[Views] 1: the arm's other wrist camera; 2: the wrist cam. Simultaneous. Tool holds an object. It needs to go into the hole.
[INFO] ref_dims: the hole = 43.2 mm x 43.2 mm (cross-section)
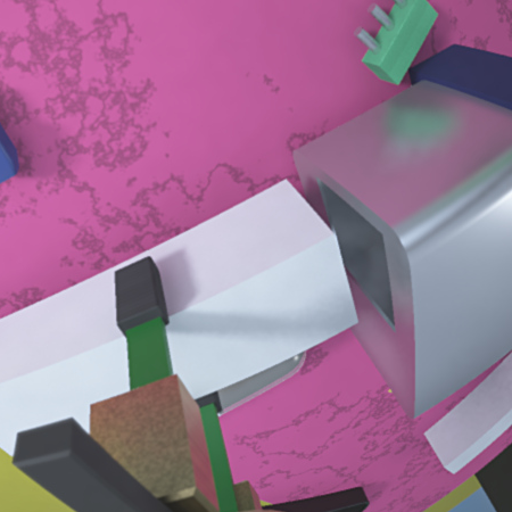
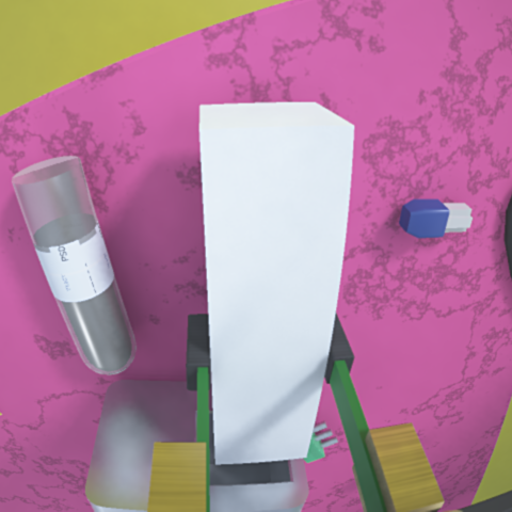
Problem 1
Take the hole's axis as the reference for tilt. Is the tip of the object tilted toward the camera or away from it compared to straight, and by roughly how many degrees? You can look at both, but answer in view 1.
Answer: Toward the camera, 3°

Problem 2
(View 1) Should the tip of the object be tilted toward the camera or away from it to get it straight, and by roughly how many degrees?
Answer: Away from the camera, 3°

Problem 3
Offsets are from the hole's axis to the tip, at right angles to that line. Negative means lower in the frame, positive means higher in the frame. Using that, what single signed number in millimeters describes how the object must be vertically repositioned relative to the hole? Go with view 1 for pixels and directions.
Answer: -7.2 mm

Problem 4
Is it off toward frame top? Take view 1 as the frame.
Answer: Yes

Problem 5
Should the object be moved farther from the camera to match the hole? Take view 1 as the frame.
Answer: Yes

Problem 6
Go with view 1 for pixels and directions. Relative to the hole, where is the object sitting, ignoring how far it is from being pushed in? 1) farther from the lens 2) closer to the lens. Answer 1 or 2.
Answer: 2
